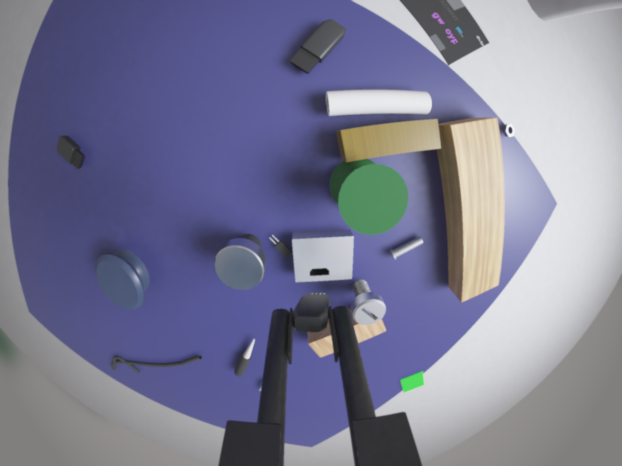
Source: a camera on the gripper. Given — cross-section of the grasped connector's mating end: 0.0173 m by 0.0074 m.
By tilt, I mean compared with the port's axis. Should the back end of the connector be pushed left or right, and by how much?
Right, 8°
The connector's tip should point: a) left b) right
a
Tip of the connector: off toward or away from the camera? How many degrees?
Away, 20°
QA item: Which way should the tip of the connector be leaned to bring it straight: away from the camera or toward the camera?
The tip should be leaned 20° toward the camera.
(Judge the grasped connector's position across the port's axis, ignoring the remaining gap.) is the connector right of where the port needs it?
no
